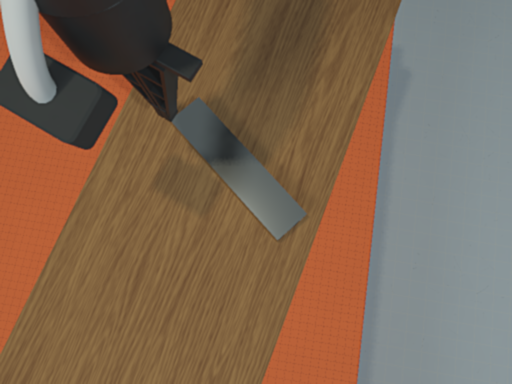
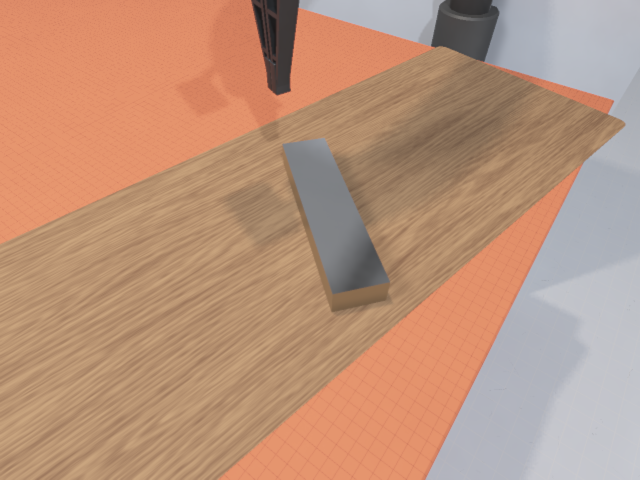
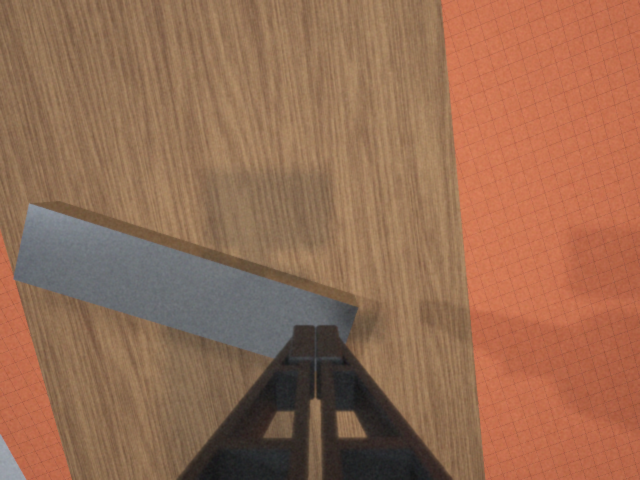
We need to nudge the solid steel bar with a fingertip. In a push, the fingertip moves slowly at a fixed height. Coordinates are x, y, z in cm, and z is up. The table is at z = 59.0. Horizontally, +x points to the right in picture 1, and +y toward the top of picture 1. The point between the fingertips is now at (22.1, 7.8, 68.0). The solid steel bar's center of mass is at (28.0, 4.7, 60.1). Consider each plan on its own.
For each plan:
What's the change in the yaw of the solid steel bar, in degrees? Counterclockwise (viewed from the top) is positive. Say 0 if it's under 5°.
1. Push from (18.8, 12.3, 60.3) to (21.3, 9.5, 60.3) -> 0
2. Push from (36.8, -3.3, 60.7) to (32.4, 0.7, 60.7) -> 0
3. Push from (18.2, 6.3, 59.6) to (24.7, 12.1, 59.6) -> -26
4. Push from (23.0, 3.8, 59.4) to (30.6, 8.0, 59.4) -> -39
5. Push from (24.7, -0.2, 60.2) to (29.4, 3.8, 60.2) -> 19
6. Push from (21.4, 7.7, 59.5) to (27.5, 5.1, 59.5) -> -13
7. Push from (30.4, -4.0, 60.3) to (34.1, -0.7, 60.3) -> 17
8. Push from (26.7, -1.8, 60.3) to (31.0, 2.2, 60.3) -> 19
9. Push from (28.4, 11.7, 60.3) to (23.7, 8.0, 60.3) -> 21
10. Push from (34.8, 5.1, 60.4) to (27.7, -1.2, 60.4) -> -39
